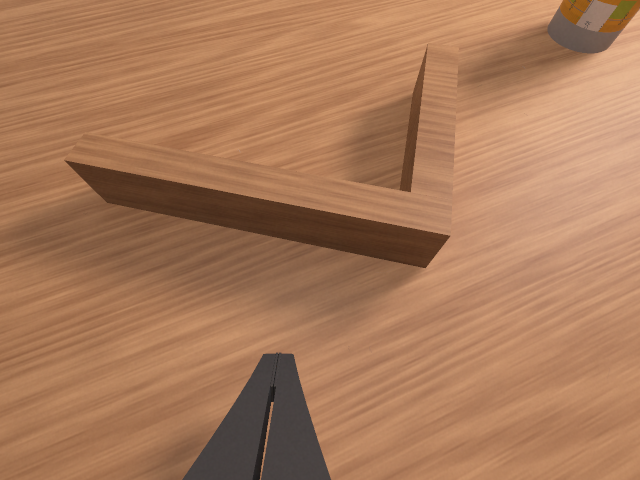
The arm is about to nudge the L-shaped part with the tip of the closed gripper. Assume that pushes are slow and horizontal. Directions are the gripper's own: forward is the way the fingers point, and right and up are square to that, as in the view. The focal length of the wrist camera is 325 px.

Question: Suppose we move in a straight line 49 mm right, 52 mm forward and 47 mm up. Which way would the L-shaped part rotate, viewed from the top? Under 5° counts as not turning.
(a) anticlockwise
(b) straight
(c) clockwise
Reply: a
